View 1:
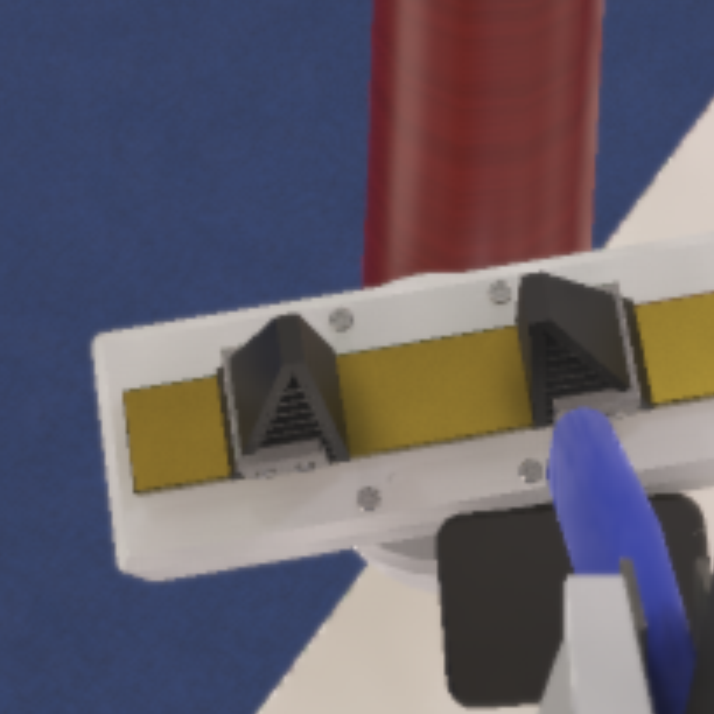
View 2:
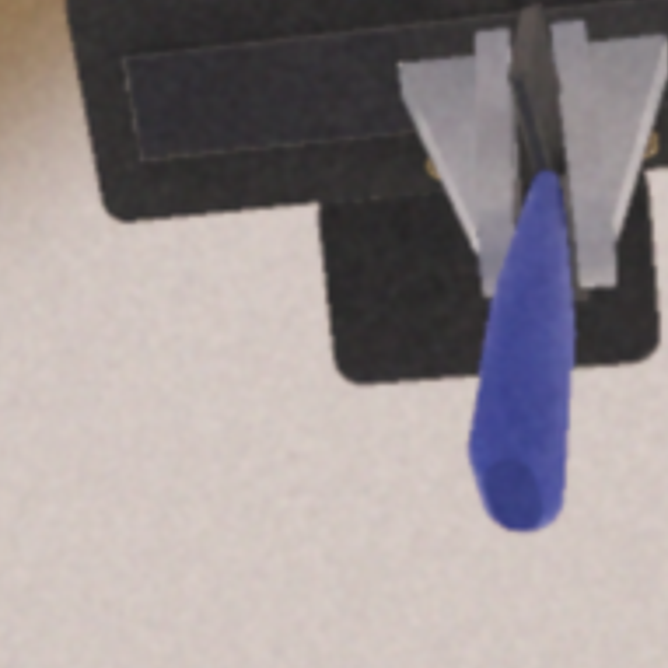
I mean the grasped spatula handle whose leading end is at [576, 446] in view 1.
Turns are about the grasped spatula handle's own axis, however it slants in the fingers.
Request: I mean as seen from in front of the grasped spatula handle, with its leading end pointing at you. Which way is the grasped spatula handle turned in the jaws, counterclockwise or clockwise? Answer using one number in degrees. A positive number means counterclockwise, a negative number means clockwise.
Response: 9.7
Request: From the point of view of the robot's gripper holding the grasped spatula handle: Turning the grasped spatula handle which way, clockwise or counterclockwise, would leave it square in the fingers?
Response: counterclockwise
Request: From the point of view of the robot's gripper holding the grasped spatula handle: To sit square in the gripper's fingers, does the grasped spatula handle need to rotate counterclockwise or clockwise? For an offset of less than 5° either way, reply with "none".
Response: counterclockwise
